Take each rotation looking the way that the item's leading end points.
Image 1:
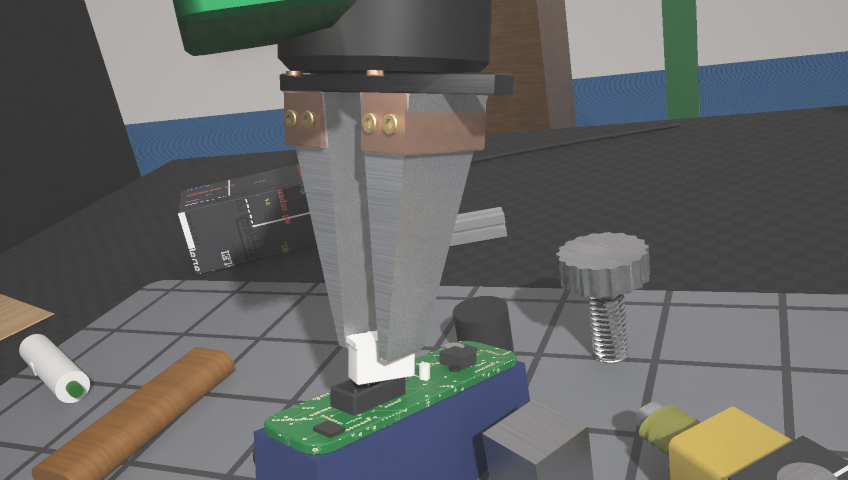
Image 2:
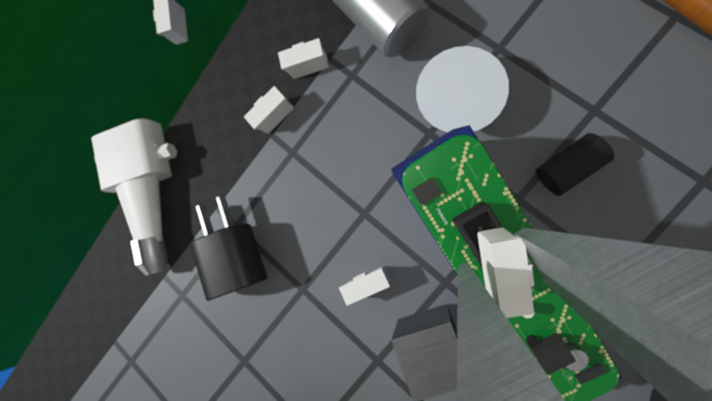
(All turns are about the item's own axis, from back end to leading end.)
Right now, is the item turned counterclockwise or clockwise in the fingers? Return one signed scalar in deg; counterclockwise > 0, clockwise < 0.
-23
